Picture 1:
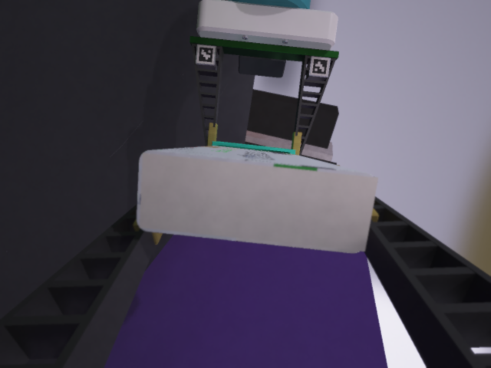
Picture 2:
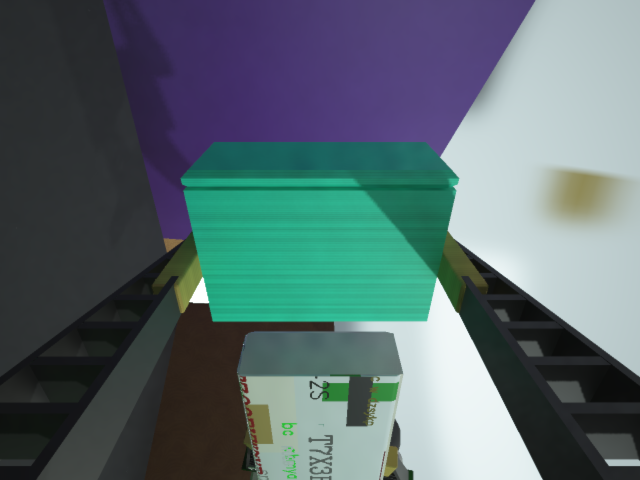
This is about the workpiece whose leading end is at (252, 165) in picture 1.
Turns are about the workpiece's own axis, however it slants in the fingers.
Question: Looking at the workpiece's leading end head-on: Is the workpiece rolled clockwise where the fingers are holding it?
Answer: no

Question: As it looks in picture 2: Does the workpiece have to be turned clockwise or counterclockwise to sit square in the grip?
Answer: clockwise

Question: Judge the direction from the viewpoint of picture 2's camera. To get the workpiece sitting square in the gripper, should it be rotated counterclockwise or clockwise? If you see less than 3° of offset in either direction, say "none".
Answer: clockwise

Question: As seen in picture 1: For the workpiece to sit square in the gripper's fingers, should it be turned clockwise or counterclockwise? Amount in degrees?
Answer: counterclockwise, 8.6°
